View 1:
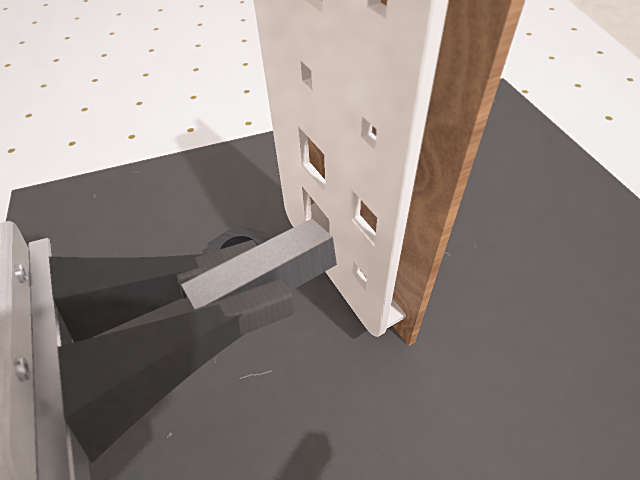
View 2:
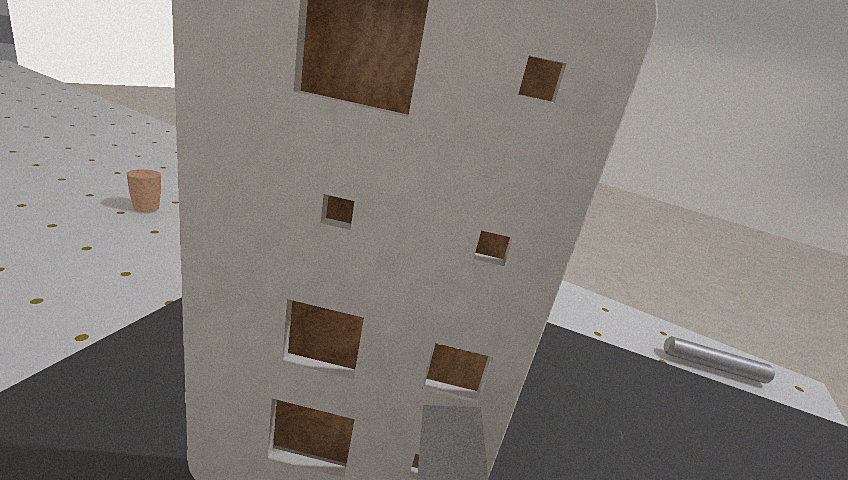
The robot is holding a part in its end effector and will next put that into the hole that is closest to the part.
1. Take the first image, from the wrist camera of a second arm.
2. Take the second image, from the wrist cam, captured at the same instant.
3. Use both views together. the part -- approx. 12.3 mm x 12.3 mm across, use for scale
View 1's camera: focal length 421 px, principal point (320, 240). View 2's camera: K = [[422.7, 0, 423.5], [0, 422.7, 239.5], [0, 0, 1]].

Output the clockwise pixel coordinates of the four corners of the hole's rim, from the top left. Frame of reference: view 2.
(435, 344), (491, 358), (477, 401), (424, 388)
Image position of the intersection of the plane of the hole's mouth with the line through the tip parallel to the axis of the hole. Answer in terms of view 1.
(363, 223)
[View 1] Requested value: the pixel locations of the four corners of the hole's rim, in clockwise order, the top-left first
(352, 191), (376, 217), (373, 244), (351, 218)
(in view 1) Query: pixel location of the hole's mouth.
(363, 218)
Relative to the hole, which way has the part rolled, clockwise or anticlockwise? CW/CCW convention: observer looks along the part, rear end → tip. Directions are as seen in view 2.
Anticlockwise
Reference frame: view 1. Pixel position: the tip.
(324, 241)
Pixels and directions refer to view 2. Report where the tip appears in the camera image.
(451, 428)
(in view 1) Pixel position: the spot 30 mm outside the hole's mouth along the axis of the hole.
(283, 256)
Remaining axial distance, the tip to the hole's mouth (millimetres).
15.2 mm
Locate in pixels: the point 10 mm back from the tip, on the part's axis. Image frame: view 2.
(451, 468)
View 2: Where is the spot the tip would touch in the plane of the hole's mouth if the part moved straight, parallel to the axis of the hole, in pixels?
(455, 380)
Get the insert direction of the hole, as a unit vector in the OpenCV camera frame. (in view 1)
[0.86, -0.41, 0.29]
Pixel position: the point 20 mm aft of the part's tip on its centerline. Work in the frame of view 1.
(271, 269)
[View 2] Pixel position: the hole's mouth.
(456, 373)
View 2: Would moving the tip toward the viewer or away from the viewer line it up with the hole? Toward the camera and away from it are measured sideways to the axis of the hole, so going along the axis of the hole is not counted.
Toward
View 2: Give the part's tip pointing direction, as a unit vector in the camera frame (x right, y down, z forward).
[0.05, -0.37, 0.93]
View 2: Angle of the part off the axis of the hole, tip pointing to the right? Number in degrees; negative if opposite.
-4.0
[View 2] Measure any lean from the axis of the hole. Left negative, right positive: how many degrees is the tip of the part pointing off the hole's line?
-4.0°
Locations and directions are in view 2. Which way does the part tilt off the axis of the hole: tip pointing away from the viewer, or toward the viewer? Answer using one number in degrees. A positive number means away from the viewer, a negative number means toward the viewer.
0.7
